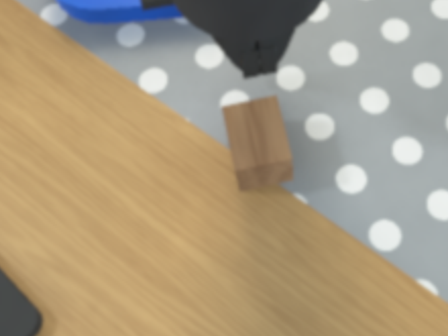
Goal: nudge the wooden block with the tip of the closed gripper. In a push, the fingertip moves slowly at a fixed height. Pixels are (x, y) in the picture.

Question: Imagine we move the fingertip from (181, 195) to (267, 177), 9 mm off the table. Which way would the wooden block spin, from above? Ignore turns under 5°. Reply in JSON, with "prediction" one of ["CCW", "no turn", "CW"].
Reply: {"prediction": "CCW"}
